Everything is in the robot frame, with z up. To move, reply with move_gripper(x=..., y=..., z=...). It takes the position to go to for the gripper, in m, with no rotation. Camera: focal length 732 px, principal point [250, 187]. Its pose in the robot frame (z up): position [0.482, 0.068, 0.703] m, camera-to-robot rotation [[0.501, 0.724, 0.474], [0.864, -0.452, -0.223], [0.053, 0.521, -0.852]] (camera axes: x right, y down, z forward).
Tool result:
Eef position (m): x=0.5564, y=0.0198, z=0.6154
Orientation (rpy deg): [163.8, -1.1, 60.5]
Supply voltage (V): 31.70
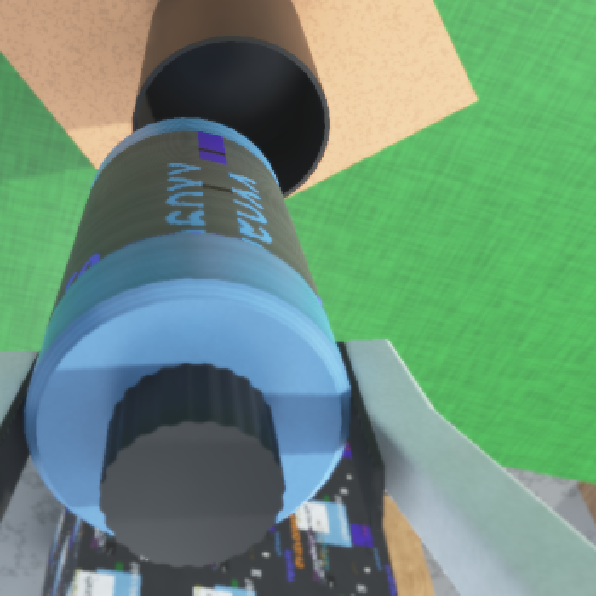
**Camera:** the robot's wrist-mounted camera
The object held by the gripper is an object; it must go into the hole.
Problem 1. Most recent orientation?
[163.8, -1.1, 60.5]

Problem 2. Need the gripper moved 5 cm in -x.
move_gripper(x=0.5064, y=0.0198, z=0.6154)

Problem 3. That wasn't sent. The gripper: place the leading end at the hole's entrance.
move_gripper(x=0.5520, y=0.0361, z=0.5983)
